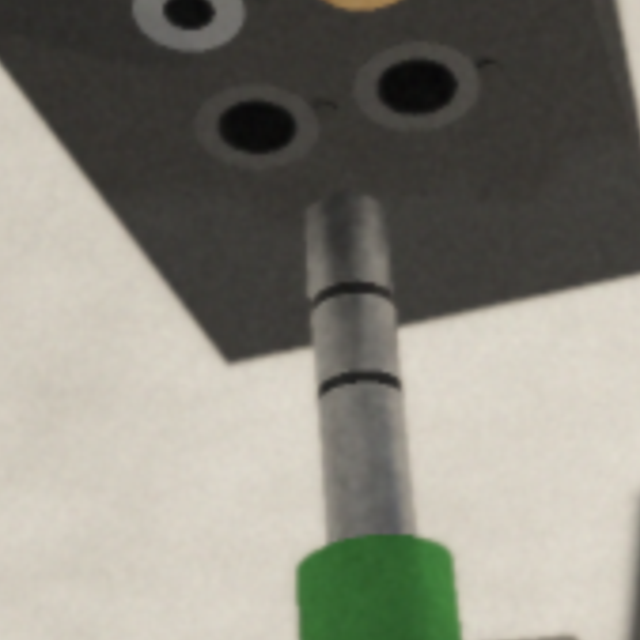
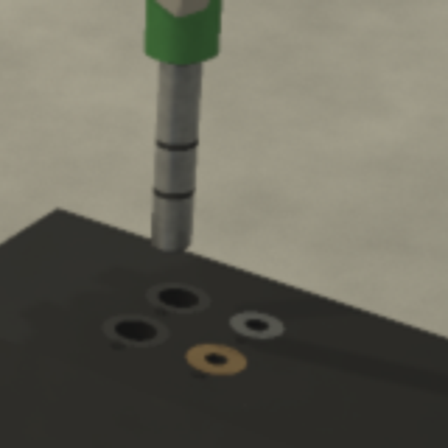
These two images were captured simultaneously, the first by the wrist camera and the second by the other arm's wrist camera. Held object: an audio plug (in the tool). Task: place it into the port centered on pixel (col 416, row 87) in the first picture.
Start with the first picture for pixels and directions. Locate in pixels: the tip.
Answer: (344, 207)

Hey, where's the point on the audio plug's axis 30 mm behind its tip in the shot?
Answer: (374, 566)

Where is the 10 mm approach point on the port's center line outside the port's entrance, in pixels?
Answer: (423, 178)

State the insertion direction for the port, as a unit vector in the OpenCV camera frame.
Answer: [-0.06, -0.79, 0.61]

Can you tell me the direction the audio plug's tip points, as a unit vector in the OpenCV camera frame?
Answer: [-0.10, -0.83, 0.54]

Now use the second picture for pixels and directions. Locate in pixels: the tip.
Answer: (170, 248)

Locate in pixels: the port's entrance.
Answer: (135, 330)

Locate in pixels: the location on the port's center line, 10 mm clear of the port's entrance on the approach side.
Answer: (143, 271)

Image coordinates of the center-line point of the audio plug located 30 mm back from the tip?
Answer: (181, 51)

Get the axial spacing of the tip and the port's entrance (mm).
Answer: 12.0 mm

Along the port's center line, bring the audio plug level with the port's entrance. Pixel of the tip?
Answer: (160, 318)

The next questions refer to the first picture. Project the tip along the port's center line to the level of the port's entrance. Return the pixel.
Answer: (341, 97)

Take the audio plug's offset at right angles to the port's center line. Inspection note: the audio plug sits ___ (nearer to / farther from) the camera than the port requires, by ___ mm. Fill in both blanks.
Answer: Farther from, 0.8 mm

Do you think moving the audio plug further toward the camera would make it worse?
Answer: No

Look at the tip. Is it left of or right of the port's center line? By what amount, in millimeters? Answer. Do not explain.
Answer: left, 6.3 mm

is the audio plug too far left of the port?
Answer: yes

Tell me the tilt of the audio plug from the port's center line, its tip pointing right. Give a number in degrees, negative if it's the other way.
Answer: -2

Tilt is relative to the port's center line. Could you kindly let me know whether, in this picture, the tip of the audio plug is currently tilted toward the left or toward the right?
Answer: The tip is tilted toward the left.

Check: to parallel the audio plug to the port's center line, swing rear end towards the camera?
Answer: yes

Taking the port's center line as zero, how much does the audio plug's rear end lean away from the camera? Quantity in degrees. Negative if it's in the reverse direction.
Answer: 4
